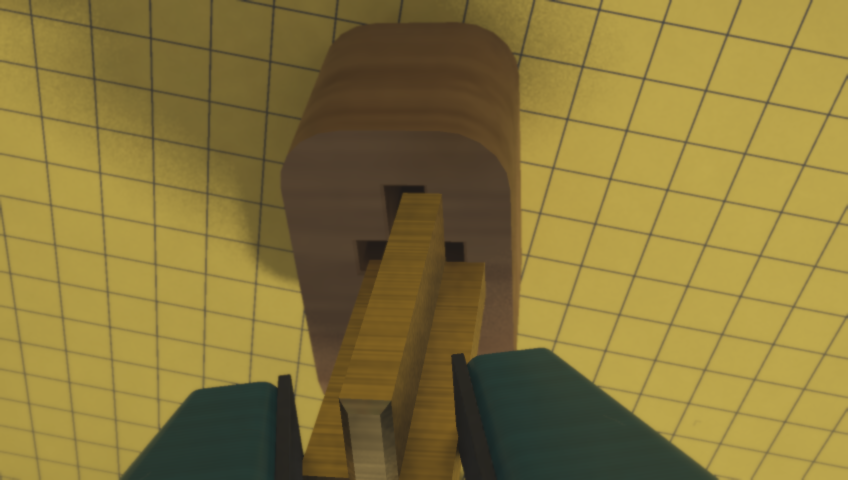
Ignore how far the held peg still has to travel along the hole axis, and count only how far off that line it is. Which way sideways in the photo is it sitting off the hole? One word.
right
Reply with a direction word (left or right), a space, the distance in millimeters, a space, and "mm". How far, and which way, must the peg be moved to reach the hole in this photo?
left 2.4 mm
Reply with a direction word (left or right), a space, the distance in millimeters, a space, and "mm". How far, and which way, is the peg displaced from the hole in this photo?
right 2.4 mm
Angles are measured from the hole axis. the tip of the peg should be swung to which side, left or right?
left
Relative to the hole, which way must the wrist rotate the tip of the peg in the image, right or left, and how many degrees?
Left, 2 degrees
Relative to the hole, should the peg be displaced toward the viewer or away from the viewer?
Away from the viewer
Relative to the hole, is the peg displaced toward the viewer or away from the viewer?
Toward the viewer
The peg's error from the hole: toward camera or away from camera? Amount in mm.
Toward camera, 8.4 mm.
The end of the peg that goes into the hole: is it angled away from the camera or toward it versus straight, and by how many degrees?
Away from the camera, 7°
